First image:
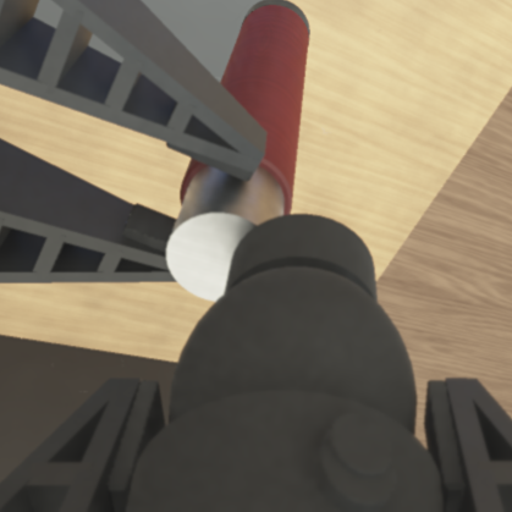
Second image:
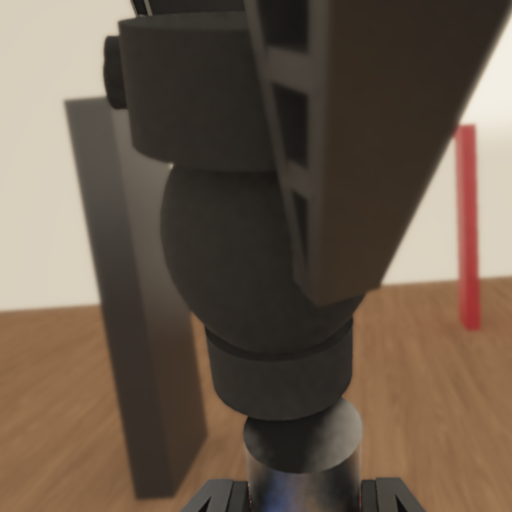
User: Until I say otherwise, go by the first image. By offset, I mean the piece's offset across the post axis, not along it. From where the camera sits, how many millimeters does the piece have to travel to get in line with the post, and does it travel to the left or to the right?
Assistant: 13.7 mm, to the left
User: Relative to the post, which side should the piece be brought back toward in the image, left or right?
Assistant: Left
